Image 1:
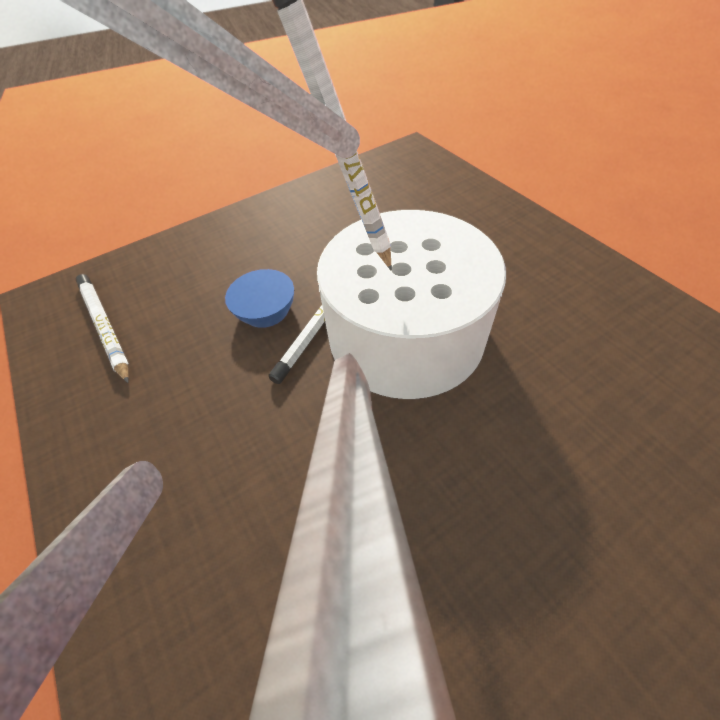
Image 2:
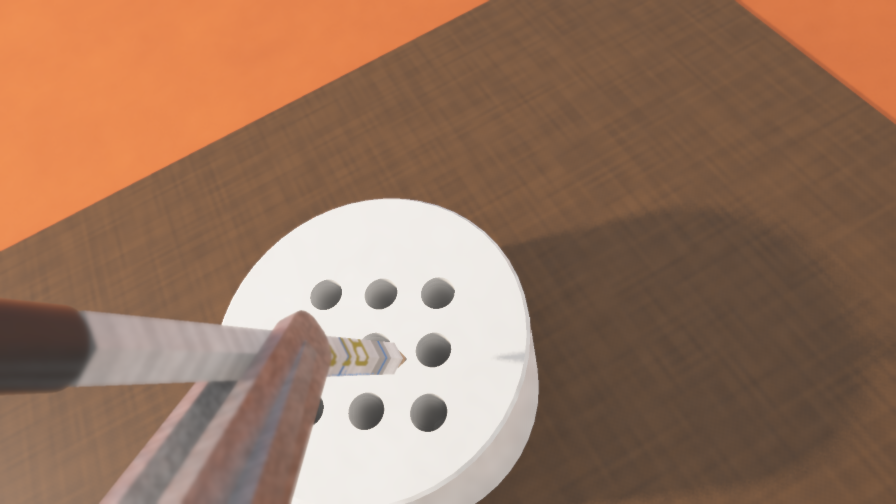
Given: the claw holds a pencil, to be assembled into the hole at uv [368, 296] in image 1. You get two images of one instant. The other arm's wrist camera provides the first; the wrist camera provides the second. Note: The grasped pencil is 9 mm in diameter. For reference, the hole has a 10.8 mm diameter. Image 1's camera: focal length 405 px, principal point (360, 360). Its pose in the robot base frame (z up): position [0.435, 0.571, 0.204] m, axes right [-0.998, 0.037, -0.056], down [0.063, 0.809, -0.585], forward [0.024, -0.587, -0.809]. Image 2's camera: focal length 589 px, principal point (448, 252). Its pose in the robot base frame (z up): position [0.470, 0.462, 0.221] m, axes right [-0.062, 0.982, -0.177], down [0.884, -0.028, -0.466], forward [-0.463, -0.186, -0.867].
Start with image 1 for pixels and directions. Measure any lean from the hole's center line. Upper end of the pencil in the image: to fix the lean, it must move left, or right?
right
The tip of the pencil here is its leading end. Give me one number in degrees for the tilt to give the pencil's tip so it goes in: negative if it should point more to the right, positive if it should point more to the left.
+17°
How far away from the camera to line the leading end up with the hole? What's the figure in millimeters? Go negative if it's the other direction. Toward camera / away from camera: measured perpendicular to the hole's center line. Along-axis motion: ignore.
-5.6
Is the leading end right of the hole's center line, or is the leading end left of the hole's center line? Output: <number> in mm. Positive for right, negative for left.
11.5
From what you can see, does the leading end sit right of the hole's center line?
yes
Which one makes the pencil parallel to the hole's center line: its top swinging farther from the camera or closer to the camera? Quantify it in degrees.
5° closer
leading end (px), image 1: (391, 270)
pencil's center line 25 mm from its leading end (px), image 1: (374, 226)
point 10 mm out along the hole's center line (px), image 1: (367, 281)
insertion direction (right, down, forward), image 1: [0.06, 0.58, 0.81]
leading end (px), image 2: (405, 359)
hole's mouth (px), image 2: (428, 412)
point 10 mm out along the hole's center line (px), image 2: (420, 403)
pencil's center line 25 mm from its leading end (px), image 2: (368, 357)
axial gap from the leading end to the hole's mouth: 11.8 mm
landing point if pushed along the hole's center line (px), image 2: (414, 371)
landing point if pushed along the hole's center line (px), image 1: (390, 287)
